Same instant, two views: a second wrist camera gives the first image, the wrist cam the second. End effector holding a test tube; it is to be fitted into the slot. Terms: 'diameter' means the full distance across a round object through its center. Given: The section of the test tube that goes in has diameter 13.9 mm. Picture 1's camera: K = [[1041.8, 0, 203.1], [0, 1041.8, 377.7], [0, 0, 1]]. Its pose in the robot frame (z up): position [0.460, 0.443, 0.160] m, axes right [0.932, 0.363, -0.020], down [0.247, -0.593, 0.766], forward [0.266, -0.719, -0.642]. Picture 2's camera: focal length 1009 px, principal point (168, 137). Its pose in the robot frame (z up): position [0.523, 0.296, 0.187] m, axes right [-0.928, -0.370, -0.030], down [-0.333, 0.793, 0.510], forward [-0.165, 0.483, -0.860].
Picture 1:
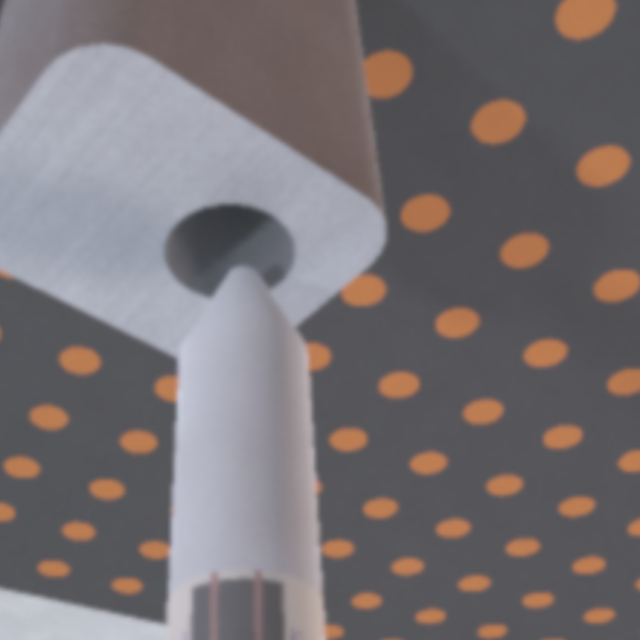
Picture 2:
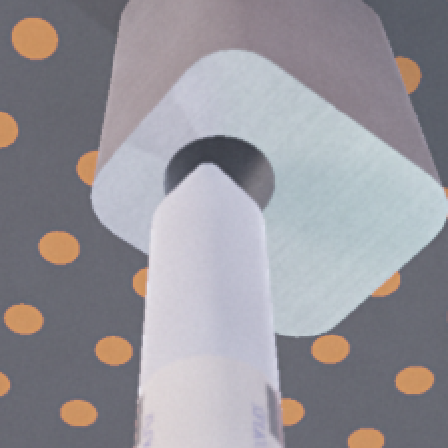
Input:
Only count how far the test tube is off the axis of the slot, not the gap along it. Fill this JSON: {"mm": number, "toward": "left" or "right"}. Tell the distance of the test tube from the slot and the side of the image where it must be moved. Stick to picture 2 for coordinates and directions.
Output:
{"mm": 2, "toward": "right"}
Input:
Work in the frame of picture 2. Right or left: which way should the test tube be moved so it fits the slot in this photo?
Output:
right
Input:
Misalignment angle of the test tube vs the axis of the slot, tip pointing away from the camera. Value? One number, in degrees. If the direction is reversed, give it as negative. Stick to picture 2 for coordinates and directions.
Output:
0
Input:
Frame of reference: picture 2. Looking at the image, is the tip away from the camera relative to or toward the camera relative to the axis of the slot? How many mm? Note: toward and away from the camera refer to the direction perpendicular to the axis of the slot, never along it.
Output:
toward, 2 mm
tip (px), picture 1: (243, 276)
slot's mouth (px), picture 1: (229, 254)
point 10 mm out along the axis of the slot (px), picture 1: (229, 317)
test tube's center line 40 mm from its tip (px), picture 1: (245, 583)
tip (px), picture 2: (207, 174)
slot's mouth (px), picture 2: (219, 183)
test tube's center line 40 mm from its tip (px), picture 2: (209, 390)
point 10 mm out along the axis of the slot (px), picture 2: (220, 226)
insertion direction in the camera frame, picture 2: [0.03, -0.51, 0.86]
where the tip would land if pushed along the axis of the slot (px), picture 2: (207, 169)
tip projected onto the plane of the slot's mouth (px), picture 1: (243, 268)
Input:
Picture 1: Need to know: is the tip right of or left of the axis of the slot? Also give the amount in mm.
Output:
right, 2 mm
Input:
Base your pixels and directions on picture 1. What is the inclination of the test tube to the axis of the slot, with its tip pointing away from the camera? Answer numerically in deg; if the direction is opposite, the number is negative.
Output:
0
